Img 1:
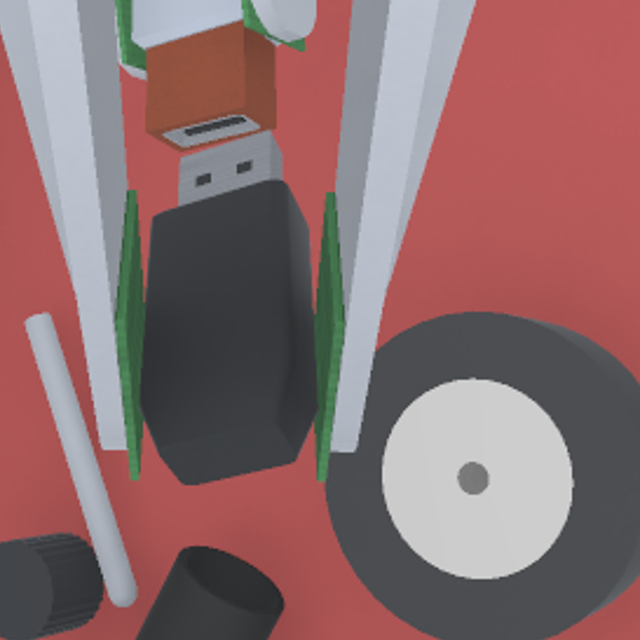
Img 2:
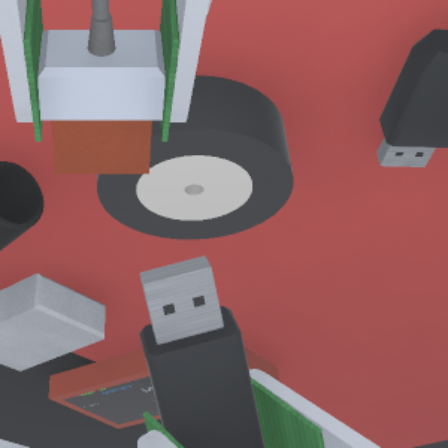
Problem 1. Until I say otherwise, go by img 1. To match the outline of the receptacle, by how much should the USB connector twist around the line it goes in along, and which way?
Anticlockwise, 9°.

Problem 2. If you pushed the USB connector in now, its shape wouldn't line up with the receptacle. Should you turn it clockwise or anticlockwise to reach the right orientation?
Turn it anticlockwise.

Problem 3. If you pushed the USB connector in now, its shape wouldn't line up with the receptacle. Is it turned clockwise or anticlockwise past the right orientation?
It's turned clockwise past it.

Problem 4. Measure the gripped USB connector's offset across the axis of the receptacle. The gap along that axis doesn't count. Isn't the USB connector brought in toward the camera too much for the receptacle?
Yes

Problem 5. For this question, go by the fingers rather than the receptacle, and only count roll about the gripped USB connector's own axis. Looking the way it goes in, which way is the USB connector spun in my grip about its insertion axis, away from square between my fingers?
Counterclockwise

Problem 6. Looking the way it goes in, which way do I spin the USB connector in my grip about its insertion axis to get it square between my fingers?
Clockwise

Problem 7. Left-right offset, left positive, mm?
-2.6 mm

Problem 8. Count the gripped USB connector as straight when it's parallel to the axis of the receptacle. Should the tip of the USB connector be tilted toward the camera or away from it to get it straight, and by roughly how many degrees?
Toward the camera, 28°

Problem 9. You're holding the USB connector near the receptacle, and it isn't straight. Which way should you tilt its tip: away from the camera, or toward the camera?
toward

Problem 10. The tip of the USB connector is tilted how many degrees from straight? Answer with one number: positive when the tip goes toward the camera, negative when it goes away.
-28°
